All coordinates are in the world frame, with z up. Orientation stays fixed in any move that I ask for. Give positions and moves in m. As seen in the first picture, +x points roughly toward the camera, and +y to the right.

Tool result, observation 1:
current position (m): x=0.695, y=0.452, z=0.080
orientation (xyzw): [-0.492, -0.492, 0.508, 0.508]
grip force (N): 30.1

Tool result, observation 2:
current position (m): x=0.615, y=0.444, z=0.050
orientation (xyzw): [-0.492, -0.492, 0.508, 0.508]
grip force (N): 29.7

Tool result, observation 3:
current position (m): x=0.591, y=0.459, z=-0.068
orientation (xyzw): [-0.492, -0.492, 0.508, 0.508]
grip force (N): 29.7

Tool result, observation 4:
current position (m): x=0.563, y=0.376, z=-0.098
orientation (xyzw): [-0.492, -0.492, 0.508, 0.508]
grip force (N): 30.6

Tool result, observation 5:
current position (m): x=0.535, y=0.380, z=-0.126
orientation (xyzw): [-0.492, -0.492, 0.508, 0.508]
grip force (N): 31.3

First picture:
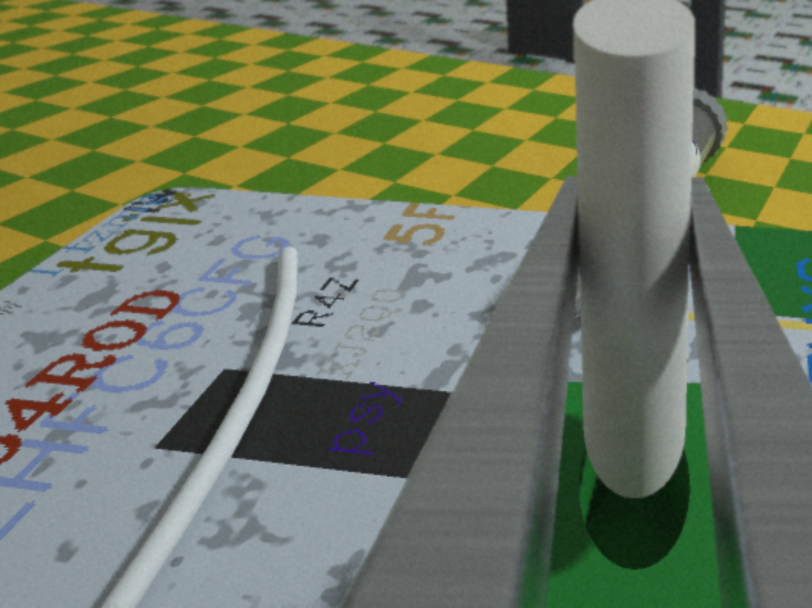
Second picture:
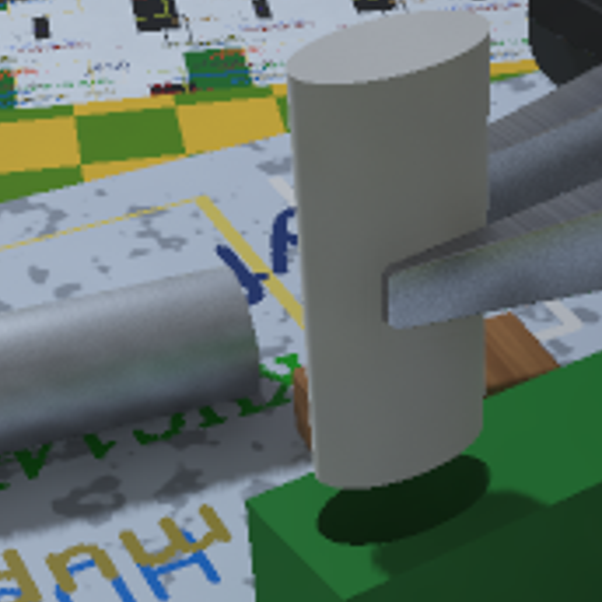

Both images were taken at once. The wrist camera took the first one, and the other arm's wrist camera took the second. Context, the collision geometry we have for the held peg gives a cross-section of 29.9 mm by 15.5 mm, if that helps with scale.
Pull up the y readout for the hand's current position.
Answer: 0.380 m

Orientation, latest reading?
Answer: [-0.492, -0.492, 0.508, 0.508]
